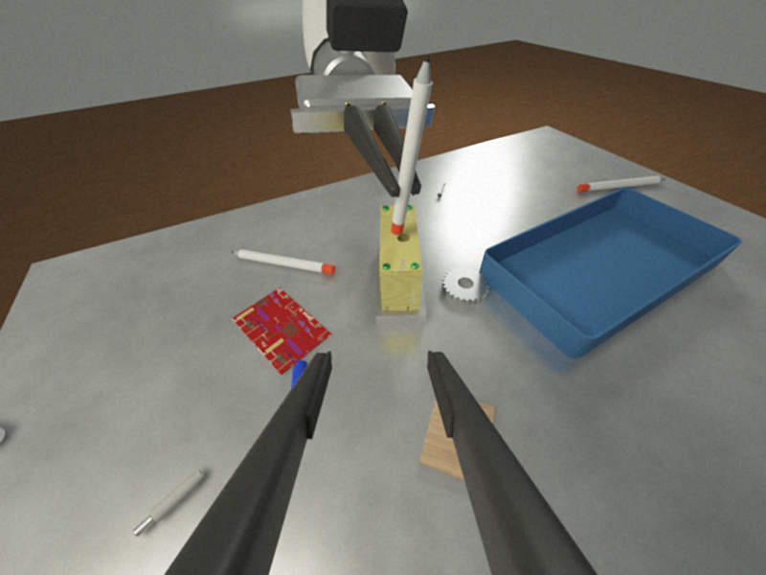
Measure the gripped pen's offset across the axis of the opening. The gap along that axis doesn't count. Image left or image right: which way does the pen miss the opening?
Image left

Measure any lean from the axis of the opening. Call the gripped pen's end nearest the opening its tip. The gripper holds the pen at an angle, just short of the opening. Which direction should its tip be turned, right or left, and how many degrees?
Right, 8 degrees

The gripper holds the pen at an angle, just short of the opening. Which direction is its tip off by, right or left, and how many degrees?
Left, 8 degrees

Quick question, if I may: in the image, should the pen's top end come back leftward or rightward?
It should come back 8° leftward.

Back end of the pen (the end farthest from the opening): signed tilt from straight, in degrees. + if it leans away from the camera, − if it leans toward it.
-5°

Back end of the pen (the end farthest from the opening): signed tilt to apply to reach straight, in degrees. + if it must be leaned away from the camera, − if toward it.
5°
